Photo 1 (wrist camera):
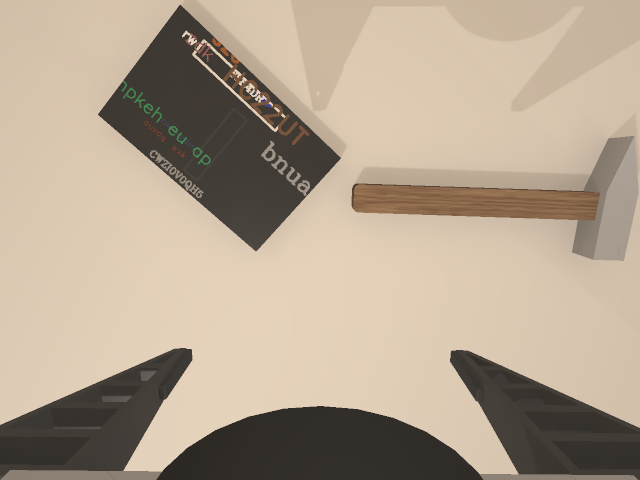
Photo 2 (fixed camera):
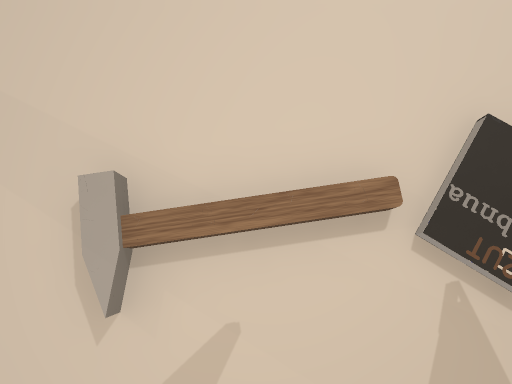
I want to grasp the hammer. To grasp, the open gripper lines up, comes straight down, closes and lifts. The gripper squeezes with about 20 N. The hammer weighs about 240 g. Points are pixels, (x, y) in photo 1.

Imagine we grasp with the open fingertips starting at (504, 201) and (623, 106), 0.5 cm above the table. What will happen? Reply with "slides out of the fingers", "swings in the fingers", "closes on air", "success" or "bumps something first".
bumps something first
